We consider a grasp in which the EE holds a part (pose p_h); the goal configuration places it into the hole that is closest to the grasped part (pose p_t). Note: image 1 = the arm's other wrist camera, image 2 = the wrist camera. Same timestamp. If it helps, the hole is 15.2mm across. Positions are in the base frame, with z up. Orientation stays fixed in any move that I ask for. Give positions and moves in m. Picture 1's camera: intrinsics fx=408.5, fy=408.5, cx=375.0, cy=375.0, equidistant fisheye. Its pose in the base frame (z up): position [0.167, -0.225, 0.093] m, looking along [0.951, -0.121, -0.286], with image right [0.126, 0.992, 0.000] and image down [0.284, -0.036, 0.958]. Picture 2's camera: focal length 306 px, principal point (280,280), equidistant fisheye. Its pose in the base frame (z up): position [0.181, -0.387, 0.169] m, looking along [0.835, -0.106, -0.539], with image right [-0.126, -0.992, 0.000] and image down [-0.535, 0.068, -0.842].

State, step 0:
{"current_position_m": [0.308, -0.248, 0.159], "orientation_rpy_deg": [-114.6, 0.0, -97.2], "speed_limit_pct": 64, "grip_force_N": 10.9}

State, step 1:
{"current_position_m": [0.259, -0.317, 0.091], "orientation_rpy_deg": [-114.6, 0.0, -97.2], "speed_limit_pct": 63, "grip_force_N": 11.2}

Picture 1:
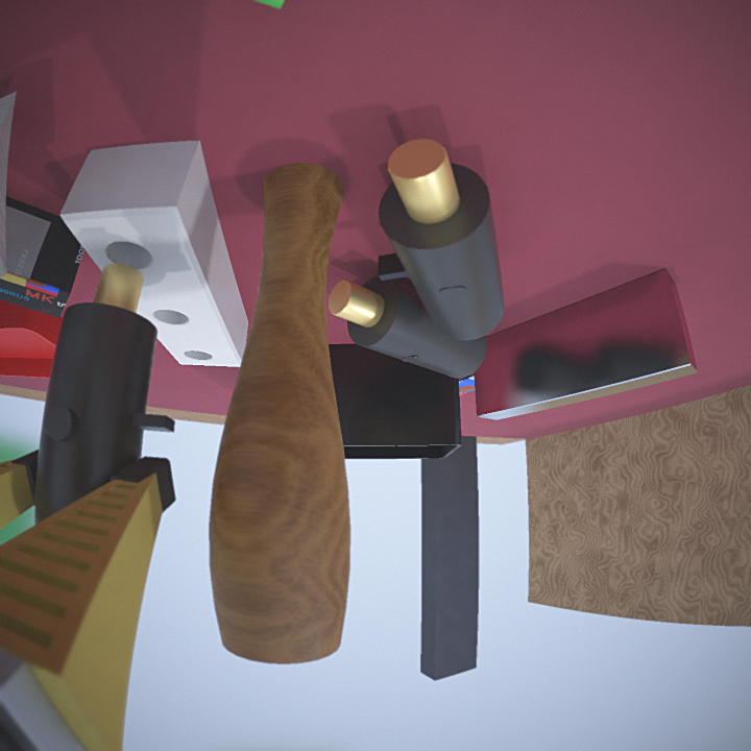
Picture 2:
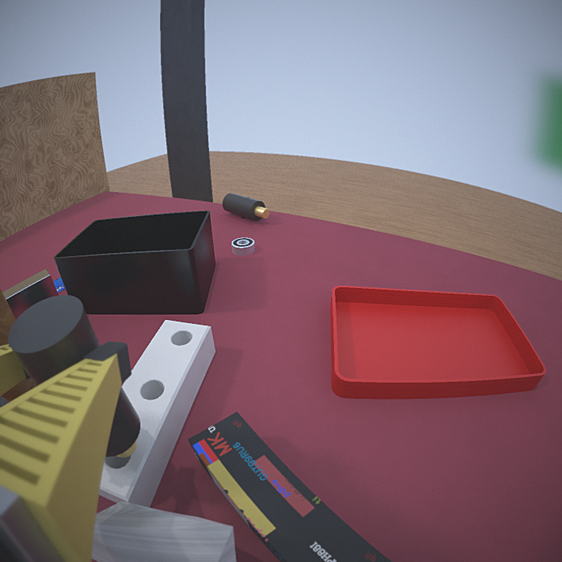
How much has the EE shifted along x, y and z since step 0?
[-0.049, -0.069, -0.068]
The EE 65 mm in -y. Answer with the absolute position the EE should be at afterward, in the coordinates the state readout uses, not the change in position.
[0.259, -0.382, 0.091]
